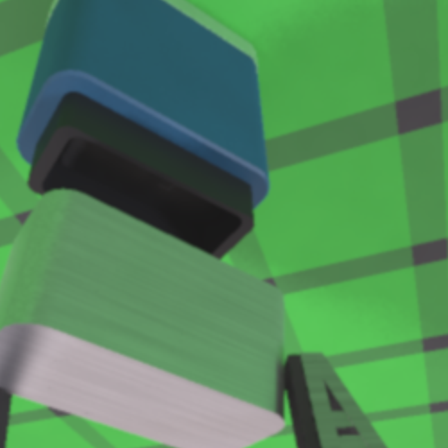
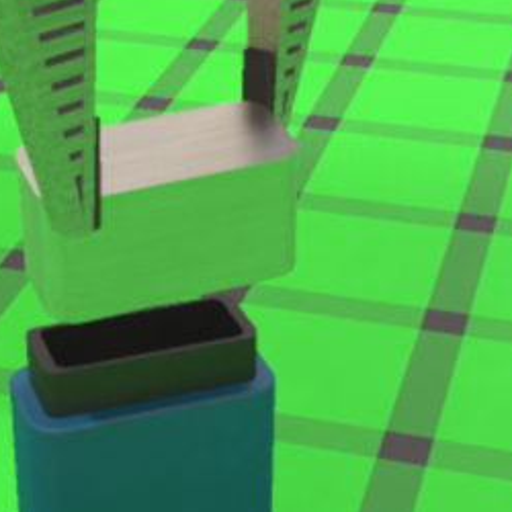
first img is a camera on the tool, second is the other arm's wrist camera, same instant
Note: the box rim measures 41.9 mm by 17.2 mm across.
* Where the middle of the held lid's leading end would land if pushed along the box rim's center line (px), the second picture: (162,334)
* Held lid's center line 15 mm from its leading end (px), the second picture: (158,197)
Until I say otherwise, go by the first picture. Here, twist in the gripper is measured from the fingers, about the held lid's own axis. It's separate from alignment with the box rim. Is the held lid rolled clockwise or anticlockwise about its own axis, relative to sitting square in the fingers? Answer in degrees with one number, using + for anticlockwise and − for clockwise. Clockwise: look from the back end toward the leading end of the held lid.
-30.9
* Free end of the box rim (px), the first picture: (144,205)
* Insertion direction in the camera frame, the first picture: [0.01, -0.81, 0.58]
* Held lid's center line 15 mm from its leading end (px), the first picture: (141,346)
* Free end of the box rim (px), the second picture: (141,332)
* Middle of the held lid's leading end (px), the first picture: (151,275)
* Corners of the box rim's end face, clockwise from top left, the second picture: (22,329), (229,292), (261,335), (45,375)
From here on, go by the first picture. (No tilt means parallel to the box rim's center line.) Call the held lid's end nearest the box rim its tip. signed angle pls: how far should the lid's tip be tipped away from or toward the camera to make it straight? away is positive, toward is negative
+2.5°
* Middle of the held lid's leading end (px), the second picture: (161,267)
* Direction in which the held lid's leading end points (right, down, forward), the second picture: [0.02, 0.84, 0.54]
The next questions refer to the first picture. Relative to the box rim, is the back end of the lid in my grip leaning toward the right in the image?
No
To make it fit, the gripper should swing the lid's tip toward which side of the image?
Left
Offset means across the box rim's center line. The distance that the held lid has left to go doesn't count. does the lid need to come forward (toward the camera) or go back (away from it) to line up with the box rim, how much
forward, 3.3 mm
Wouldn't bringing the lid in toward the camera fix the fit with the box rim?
Yes
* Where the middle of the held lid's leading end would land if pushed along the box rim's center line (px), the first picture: (154,218)
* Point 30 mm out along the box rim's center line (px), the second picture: (138,189)
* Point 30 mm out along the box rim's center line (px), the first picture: (136,336)
